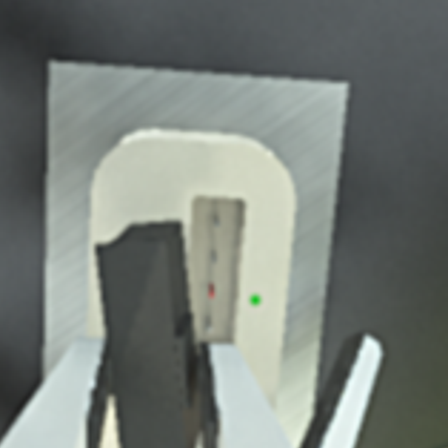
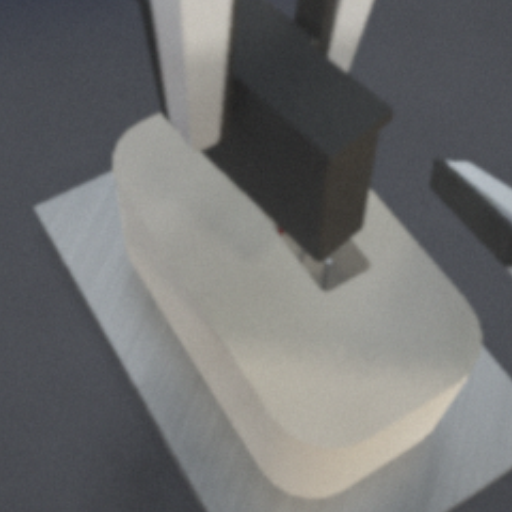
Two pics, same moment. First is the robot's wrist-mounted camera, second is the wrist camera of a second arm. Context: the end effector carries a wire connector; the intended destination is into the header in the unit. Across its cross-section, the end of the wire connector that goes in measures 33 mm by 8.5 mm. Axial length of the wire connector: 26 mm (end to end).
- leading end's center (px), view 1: [166, 328]
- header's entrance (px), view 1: [212, 297]
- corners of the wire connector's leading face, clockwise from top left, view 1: [127, 223], [183, 218], [202, 428], [150, 431]
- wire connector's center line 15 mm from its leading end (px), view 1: [154, 354]
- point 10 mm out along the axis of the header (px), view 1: [214, 310]
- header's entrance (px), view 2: [285, 199]
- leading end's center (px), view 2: [257, 167]
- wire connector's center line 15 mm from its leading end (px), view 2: [253, 99]
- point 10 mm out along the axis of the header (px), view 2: [290, 161]
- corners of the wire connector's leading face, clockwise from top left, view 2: [159, 114], [204, 82], [366, 226], [318, 265]
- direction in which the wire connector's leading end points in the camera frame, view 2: [0.09, 0.53, 0.85]
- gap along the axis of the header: 0.0159 m
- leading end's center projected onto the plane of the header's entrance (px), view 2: [251, 228]
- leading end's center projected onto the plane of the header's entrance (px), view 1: [167, 305]

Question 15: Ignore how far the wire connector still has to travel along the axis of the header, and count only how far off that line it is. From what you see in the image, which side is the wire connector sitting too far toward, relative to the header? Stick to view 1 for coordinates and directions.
The left

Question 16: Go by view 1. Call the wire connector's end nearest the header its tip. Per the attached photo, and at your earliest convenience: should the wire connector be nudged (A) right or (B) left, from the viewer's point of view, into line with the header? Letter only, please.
A

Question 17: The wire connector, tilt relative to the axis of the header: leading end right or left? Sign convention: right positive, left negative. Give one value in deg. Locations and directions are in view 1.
5

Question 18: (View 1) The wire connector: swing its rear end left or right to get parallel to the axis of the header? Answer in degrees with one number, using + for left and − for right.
-5

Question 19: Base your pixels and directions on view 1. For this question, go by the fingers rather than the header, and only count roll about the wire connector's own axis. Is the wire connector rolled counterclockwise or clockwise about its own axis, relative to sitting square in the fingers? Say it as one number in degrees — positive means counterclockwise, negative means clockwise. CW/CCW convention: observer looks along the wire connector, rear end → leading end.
9

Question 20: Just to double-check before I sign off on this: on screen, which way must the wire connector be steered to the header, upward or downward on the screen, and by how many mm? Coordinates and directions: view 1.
Upward, 1.4 mm

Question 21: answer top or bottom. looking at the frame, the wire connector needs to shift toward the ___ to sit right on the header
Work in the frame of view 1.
top

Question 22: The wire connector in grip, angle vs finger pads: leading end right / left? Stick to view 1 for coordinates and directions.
right

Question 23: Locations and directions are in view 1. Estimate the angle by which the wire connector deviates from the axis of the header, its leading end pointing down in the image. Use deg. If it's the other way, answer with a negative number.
0

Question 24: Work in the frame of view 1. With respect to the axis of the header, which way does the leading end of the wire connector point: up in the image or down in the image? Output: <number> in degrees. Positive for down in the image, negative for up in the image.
0

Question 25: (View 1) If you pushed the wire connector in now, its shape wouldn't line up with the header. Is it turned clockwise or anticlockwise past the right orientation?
It's turned anticlockwise past it.
